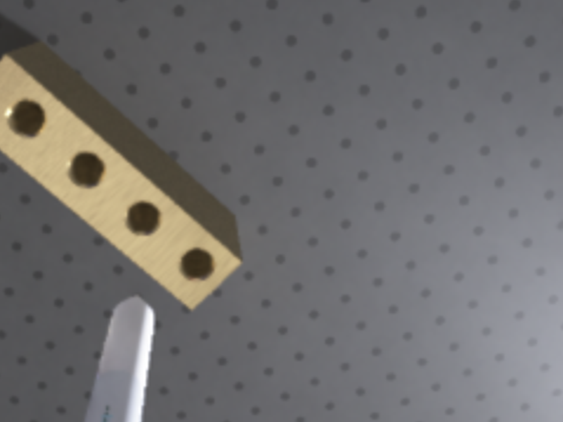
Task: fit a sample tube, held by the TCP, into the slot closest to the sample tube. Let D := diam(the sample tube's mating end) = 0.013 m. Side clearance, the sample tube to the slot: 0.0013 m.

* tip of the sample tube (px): [136, 300]
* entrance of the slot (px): [142, 218]
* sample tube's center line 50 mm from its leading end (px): [118, 393]
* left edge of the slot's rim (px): [126, 214]
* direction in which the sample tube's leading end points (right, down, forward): [0.00, -0.32, 0.95]
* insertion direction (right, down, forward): [0.00, -0.32, 0.95]

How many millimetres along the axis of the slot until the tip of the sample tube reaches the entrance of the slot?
Unclear from this far: about 71 to 102 mm. A closer look would settle it.
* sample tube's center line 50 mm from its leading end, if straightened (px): [118, 393]
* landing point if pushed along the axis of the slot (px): [154, 211]

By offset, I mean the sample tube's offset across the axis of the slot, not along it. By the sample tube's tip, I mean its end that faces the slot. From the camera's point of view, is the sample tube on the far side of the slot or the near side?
The near side

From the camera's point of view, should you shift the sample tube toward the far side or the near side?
The far side
